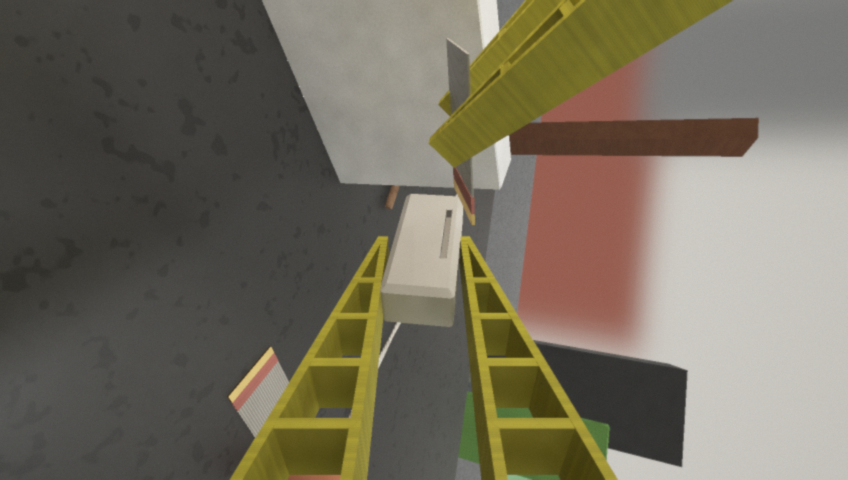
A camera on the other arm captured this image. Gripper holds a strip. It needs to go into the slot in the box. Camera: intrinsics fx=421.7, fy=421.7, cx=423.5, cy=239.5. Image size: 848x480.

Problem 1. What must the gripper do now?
Swing the strip's back end 5 degrees to the right and 5 degrees toward the viewer, pivoting on its tip. Roll it 16 degrees clockwise, as seen from its back end. Shift the strip 6 mm to the left and 1 mm away from the viewer. Then push it straight in.
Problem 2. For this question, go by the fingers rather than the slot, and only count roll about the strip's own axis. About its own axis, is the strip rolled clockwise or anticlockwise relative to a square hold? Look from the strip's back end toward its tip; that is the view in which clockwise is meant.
anticlockwise
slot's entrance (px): [446, 231]
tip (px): [463, 204]
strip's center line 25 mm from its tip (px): [460, 134]
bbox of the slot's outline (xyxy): [439, 209, 452, 258]
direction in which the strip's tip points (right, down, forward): [0.09, 0.83, 0.55]
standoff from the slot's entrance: 13 mm
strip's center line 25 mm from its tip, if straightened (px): [467, 137]
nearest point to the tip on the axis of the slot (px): [447, 202]
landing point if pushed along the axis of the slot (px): [461, 233]
